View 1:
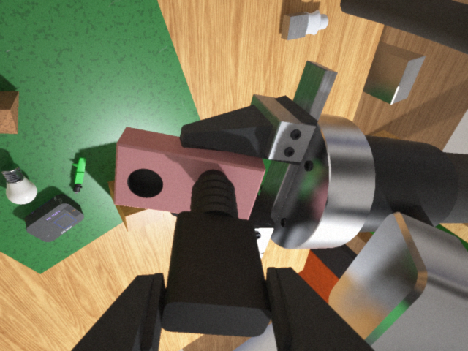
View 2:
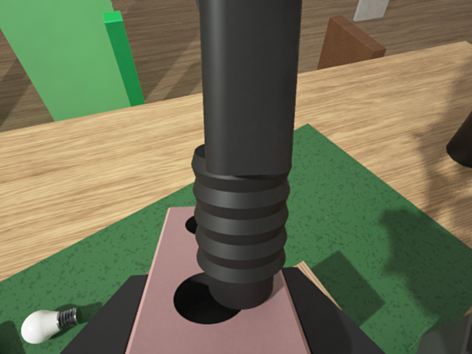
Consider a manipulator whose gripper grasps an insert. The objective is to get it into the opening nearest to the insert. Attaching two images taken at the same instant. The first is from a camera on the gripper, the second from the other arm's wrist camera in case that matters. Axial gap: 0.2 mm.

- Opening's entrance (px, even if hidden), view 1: (213, 194)
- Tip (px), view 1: (213, 182)
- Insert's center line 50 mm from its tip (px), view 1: (216, 279)
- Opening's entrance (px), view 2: (210, 294)
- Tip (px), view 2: (240, 286)
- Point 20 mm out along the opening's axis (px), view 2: (207, 204)
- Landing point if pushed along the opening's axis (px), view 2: (240, 287)
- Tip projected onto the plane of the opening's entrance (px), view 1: (213, 181)
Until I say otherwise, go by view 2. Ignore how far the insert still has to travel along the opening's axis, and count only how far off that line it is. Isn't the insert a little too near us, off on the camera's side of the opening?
No
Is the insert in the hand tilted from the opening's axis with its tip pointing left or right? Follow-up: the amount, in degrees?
0°
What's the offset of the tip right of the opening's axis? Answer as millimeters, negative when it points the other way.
6.2
